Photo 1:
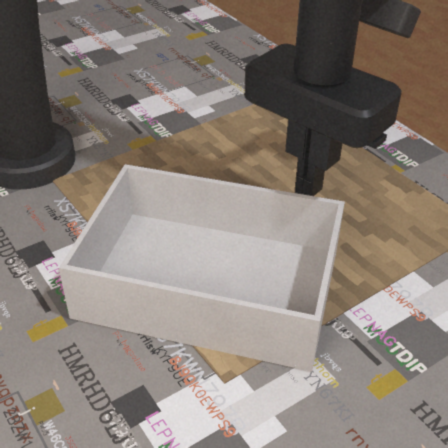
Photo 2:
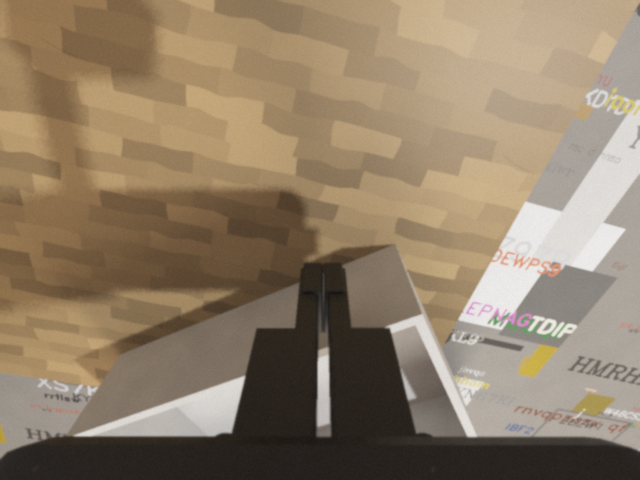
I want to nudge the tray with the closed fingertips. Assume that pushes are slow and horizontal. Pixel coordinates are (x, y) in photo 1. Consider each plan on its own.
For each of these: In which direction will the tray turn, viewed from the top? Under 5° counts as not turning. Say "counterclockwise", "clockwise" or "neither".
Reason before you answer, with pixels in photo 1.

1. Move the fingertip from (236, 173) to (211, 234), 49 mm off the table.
Center of mass: (210, 266)
The line of the push goes through the center of mass.
That leaves almost no lever to turn it.
Answer: neither

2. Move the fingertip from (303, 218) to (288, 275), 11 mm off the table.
Center of mass: (210, 266)
Looking along the push, its line passes 59 mm left of the center of mass.
Pushing on the left turns it clockwise.
Answer: clockwise

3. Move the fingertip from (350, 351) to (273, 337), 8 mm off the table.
Center of mass: (210, 266)
Looking along the push, its line passes 50 mm left of the center of mass.
Pushing on the left turns it clockwise.
Answer: clockwise

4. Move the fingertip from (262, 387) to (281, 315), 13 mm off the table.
Center of mass: (210, 266)
Looking along the push, its line passes 62 mm right of the center of mass.
Pushing on the right turns it counterclockwise.
Answer: counterclockwise

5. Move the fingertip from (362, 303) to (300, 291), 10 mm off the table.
Center of mass: (210, 266)
The line of the push goes through the center of mass.
That leaves almost no lever to turn it.
Answer: neither
